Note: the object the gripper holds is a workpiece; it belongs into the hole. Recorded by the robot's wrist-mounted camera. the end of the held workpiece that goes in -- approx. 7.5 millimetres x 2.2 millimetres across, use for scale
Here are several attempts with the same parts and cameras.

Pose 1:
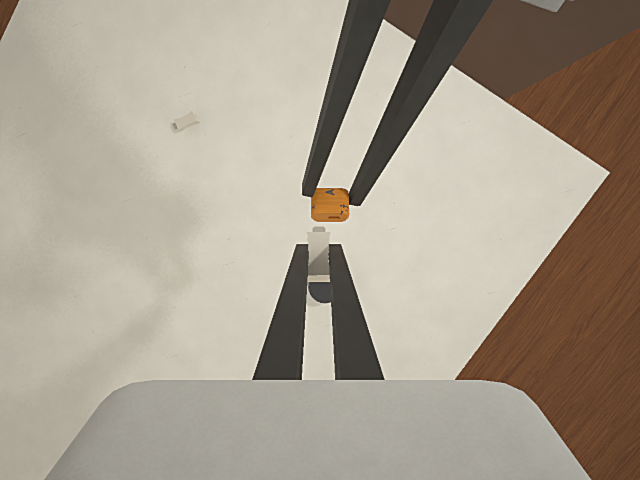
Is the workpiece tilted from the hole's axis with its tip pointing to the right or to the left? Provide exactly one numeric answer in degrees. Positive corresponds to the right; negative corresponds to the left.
0.0
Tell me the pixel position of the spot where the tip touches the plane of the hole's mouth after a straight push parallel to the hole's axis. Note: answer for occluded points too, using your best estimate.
[318, 217]

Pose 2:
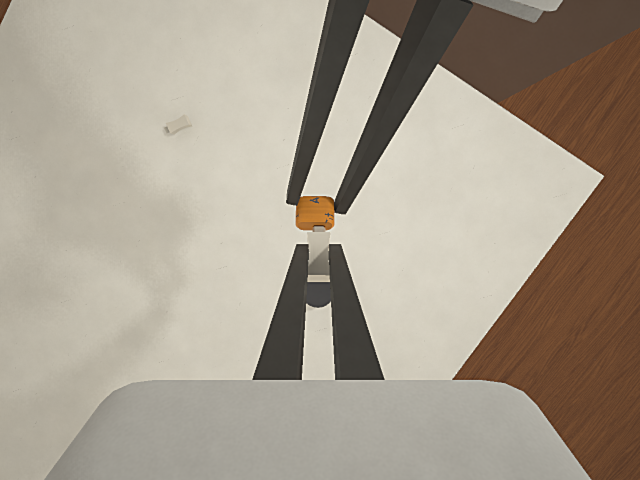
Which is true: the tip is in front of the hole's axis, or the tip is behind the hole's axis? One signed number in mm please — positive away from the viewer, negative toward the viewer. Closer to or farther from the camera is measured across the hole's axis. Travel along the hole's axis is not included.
0
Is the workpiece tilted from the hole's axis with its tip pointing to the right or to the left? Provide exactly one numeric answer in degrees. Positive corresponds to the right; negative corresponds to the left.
0.0
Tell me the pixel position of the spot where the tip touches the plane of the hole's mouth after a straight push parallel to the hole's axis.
[318, 225]

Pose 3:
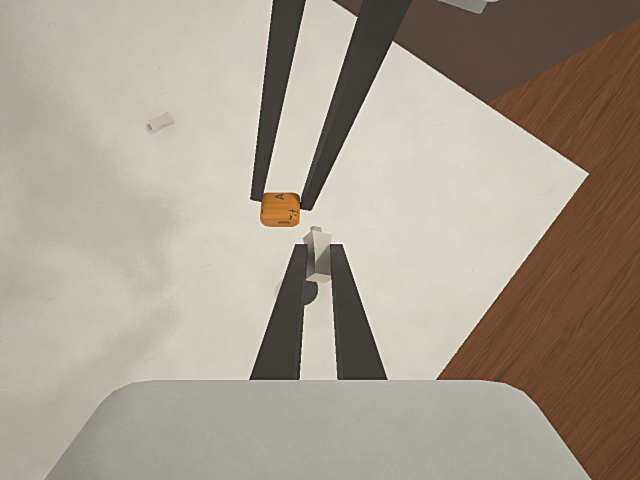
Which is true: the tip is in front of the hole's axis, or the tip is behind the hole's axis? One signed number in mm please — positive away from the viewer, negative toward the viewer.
+2
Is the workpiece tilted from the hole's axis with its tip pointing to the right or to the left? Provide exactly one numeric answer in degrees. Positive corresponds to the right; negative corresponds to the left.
-3.6
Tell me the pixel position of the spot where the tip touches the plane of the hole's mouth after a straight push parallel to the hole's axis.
[316, 224]

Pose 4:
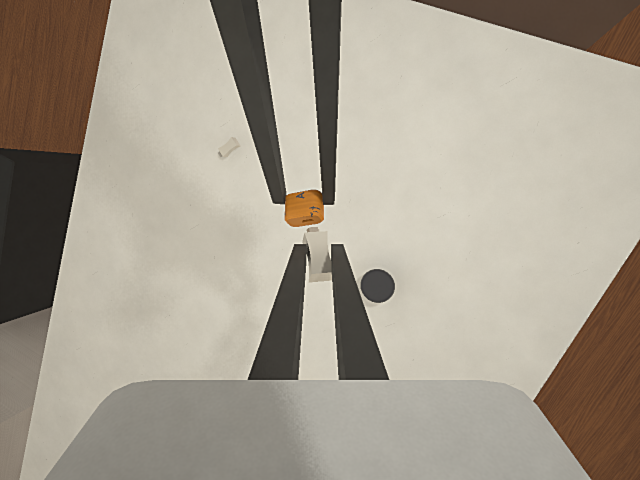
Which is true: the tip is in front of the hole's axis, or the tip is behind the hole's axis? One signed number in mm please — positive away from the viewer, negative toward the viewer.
+3
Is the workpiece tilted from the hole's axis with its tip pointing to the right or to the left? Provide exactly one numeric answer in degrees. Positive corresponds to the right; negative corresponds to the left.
-9.2
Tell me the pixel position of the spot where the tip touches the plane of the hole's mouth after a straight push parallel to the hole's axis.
[313, 223]

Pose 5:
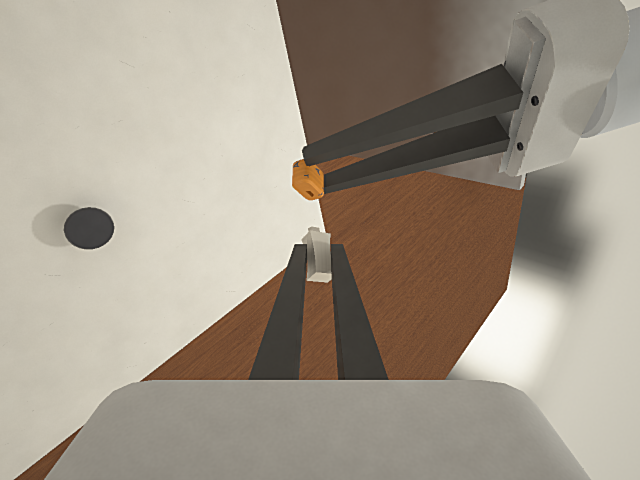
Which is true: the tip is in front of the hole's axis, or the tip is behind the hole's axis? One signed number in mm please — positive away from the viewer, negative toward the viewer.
-1
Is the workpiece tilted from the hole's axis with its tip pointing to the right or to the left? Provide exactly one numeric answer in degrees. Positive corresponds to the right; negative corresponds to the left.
-7.8
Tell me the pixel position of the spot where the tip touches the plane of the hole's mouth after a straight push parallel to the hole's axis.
[314, 192]
